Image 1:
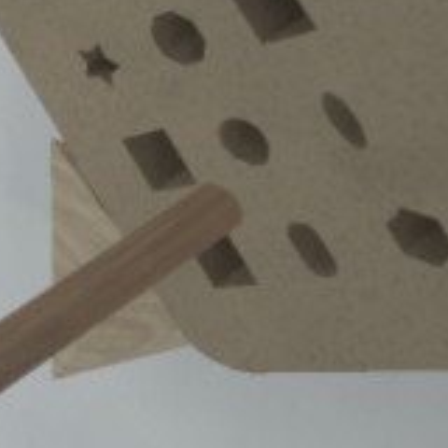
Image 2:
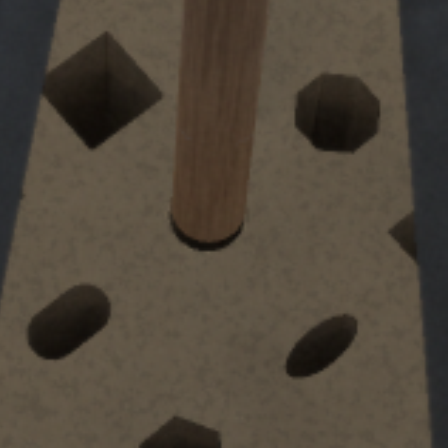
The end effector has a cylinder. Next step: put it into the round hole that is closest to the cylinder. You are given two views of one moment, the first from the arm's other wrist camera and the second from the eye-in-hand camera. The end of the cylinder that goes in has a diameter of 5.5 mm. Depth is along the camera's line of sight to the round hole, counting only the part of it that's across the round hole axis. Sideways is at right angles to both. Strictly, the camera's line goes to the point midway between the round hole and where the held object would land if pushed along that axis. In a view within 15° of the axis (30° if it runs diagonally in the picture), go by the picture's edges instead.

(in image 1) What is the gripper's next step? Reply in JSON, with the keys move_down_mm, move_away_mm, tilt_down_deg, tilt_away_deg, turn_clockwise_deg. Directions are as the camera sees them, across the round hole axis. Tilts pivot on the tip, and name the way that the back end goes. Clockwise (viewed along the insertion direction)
{"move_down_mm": -3.7, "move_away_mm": 2.0, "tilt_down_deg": 3, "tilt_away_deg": -1, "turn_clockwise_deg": 0}
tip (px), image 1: (223, 203)
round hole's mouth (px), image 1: (243, 142)
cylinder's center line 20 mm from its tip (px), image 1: (104, 284)
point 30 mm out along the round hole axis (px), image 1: (84, 265)
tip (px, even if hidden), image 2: (208, 210)
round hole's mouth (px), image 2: (207, 214)
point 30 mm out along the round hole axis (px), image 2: (219, 47)
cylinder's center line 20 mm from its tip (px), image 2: (219, 83)
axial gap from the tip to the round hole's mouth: 10.9 mm
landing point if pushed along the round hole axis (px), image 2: (204, 263)
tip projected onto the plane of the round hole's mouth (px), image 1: (277, 159)
